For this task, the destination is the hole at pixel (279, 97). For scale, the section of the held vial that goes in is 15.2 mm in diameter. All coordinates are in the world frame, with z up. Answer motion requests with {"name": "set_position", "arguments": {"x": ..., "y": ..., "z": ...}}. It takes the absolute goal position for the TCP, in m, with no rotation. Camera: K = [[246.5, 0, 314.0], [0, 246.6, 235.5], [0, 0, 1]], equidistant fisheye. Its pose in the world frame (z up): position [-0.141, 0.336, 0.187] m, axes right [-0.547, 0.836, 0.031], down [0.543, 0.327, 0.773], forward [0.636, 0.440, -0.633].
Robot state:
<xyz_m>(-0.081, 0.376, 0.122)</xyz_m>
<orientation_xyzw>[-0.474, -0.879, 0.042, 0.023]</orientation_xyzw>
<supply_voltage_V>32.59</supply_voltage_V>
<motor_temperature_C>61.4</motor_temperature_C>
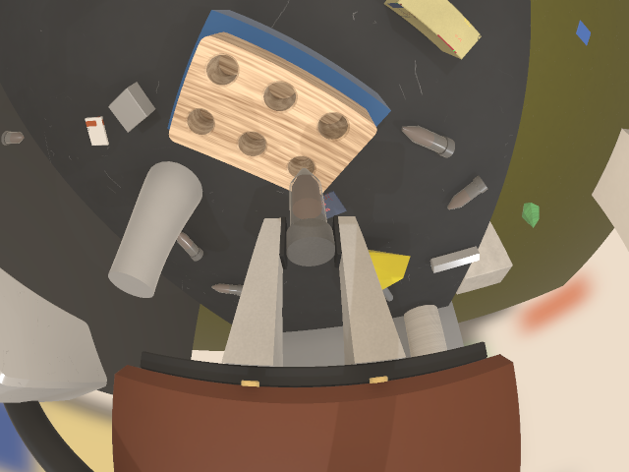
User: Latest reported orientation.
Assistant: [-0.474, -0.879, 0.042, 0.023]
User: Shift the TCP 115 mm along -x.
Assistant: {"name": "set_position", "arguments": {"x": -0.196, "y": 0.376, "z": 0.122}}
